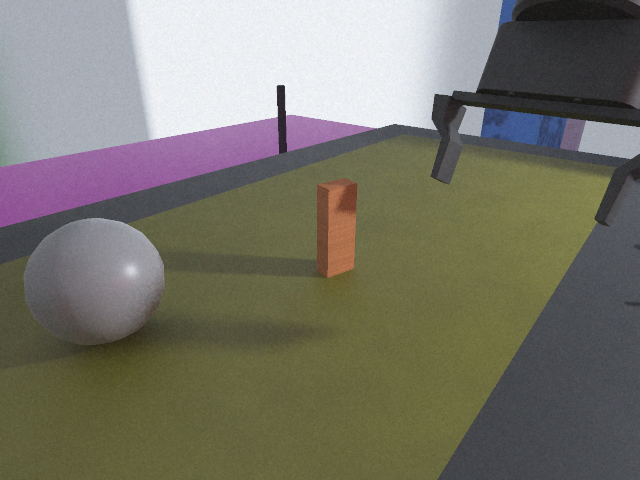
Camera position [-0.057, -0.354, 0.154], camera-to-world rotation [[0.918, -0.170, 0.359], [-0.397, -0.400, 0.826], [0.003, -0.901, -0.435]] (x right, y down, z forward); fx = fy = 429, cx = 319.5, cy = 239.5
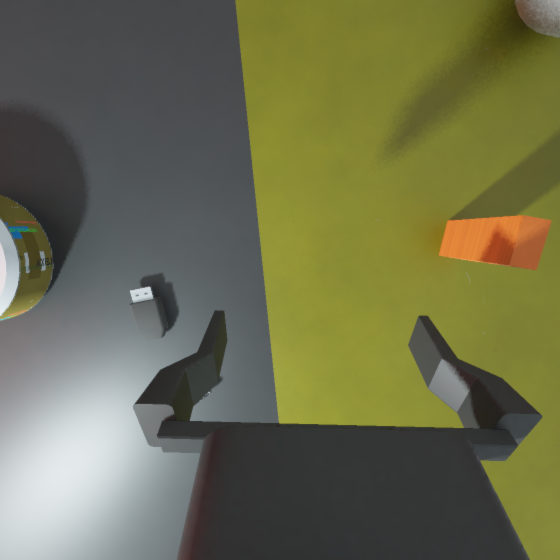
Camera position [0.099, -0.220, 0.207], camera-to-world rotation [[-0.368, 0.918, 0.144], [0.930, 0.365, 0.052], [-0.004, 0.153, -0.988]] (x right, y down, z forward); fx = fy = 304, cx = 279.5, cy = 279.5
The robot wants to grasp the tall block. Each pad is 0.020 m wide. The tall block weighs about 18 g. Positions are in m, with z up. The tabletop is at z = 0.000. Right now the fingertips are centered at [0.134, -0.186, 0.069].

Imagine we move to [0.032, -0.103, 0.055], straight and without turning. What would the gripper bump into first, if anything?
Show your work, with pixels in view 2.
Path of the gripper's tip: [319, 328] to [556, 193]
Height above the table: 0.069 m to 0.055 m
After 0.057 m, a finger hits the tall block at [528, 268].
Answer: The tall block

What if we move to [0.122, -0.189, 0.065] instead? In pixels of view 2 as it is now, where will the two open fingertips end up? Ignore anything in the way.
[231, 300] and [415, 305]

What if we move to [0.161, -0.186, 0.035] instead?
[220, 349] and [368, 353]
